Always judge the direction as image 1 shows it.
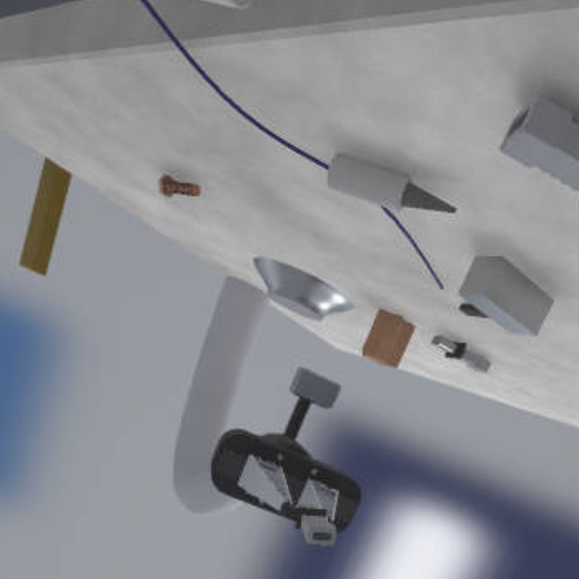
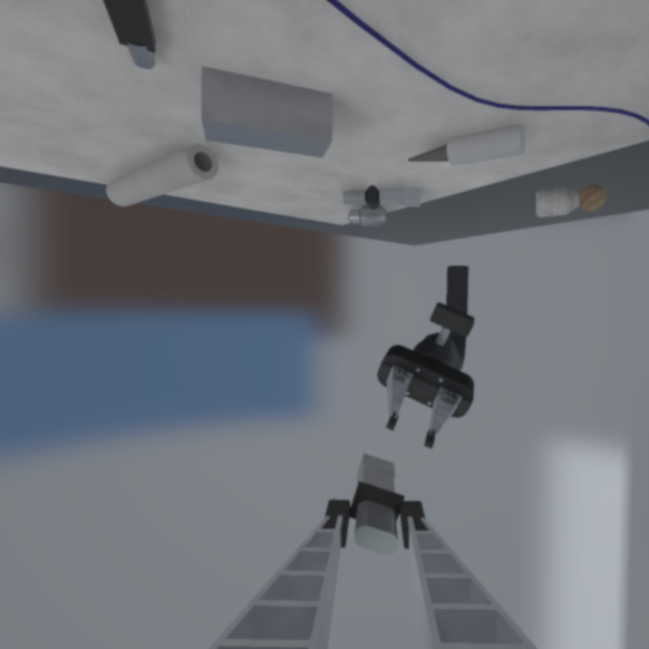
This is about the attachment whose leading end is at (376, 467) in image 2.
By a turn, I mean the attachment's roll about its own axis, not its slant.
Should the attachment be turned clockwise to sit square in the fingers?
yes
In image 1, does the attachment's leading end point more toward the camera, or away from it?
toward
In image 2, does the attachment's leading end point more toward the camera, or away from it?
away
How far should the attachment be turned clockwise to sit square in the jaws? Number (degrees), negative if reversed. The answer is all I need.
17.1
